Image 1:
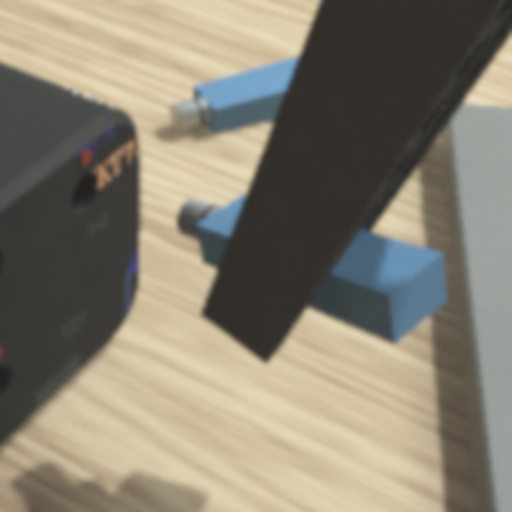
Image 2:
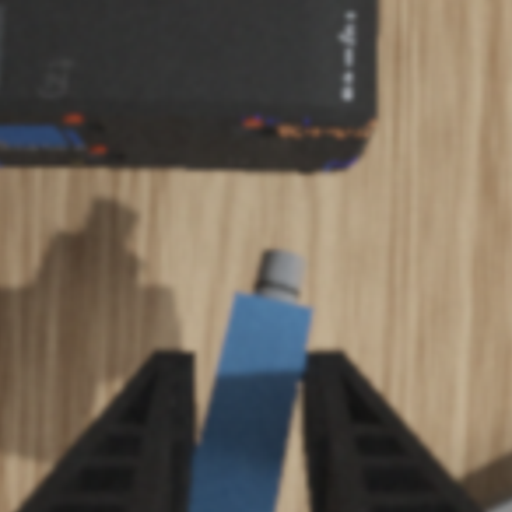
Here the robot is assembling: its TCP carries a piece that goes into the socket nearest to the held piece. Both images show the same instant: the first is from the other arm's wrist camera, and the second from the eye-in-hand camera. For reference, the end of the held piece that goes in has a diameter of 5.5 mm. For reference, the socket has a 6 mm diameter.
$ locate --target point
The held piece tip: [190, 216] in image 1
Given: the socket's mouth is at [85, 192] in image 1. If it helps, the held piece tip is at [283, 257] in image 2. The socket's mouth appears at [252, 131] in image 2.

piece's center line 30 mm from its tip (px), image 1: [369, 280]
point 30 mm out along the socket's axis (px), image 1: [274, 275]
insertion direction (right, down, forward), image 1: [-0.83, -0.32, 0.45]
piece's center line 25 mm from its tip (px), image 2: [238, 469]
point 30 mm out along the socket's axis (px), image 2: [243, 391]
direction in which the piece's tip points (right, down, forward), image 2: [0.21, -0.96, 0.20]
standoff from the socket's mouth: 14.5 mm
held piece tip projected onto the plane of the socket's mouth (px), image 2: [288, 132]
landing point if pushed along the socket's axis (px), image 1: [103, 179]
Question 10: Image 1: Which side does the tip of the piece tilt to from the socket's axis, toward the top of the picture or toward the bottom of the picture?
down
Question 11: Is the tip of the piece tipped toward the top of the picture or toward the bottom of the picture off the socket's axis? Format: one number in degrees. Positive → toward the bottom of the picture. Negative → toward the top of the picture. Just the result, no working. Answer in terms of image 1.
3
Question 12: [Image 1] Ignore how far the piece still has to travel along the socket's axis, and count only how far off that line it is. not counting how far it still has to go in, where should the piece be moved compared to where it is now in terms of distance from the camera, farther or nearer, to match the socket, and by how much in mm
nearer, 3.1 mm
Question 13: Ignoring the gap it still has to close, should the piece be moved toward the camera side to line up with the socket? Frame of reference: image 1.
Yes
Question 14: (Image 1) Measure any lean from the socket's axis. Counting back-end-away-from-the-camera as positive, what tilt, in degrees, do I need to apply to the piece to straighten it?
16 degrees
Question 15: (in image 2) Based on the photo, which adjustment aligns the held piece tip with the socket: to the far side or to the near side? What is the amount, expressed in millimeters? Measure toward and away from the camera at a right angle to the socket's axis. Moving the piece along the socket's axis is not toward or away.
near side, 0.2 mm
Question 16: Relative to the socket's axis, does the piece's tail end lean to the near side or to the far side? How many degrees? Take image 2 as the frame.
near side, 13 degrees
